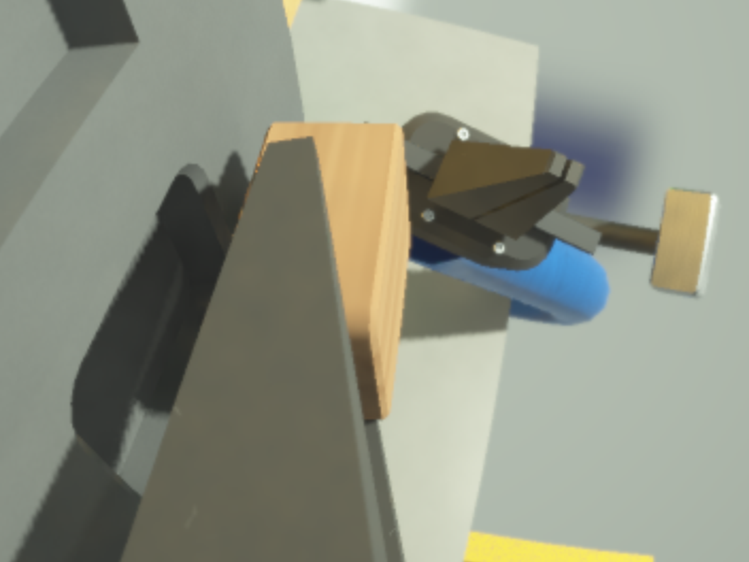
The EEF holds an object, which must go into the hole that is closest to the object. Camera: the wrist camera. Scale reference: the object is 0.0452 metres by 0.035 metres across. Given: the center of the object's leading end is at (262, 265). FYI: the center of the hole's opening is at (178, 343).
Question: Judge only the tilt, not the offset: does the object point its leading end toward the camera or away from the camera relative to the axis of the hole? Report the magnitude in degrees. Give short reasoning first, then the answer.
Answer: If it were straight, the object would be seen about 69° from end-on
It's seen about 73° from end-on
Its back end leans 73 - 69 = 4° away from the camera, so its leading end points toward the camera
=> Toward, 4°

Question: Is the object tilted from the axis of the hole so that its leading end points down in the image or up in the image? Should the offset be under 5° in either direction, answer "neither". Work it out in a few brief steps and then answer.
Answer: Leading end at (262, 265)
20 mm back along its center line: (369, 270)
If it were straight, that would be at (367, 273)
The difference has a component of 3.7 px up in the image
At about 5.6 px/mm, that's 3.7 / 5.6 = 0.7 mm
Its back end leans asin(0.7 / 20) = 2° that way, so its leading end points down in the image
=> neither

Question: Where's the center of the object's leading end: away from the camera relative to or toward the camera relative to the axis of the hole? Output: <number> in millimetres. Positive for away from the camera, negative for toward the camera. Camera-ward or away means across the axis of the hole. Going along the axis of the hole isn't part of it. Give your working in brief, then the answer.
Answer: Leading end at (262, 265), hole at (178, 343)
Gap along the axis ≈ 9.8 mm
Pushed straight in, it lands at (214, 260)
Its miss has a component of 25.7 px away from the camera
Scale that way ≈ 2.44 px/mm
Offset = 25.7 / 2.44 = 10.5 mm
=> 10.5

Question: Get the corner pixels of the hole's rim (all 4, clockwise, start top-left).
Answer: (193, 157), (251, 296), (171, 517), (66, 414)

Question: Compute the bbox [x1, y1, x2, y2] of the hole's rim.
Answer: [66, 157, 251, 517]

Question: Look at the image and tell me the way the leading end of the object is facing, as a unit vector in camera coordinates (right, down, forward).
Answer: [-0.98, -0.01, 0.22]
